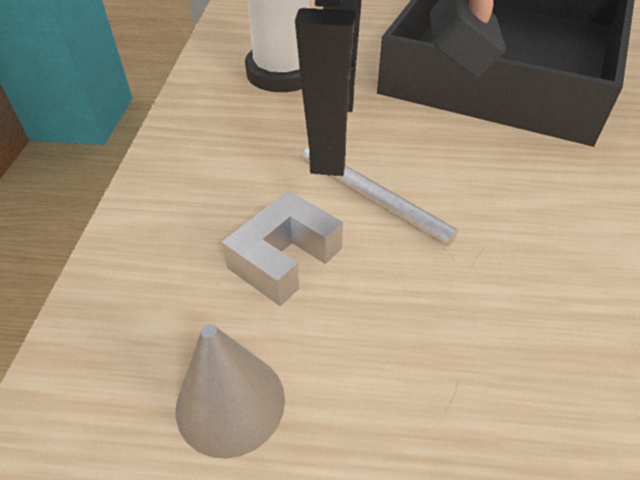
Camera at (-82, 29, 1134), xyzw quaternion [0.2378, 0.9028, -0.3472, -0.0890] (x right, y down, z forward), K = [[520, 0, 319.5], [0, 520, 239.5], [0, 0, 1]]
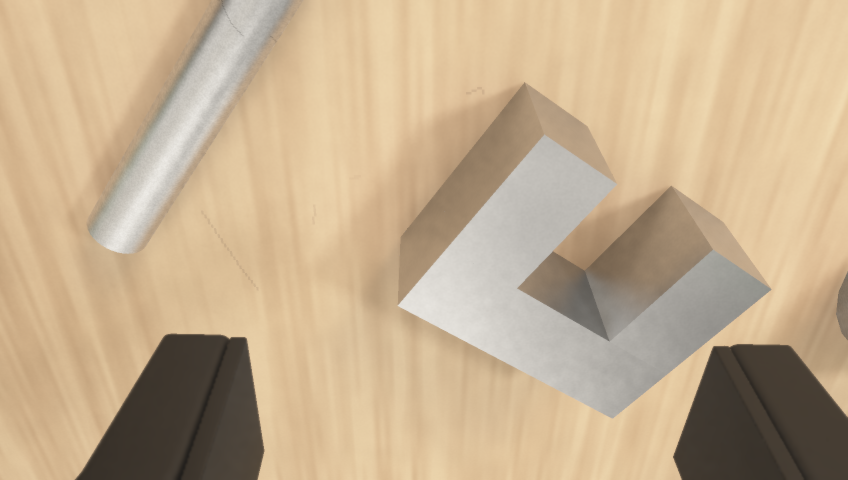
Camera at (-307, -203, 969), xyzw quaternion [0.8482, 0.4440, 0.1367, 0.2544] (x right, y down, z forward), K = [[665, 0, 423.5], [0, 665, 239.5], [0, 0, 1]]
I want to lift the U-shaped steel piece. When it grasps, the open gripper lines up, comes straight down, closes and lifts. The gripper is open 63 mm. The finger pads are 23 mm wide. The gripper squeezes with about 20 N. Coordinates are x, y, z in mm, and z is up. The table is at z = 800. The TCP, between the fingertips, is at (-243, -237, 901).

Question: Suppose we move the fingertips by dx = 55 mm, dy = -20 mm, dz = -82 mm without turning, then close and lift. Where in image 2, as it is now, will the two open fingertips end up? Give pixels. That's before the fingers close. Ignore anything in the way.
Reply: (391, 324) and (604, 328)

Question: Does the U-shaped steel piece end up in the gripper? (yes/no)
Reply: no
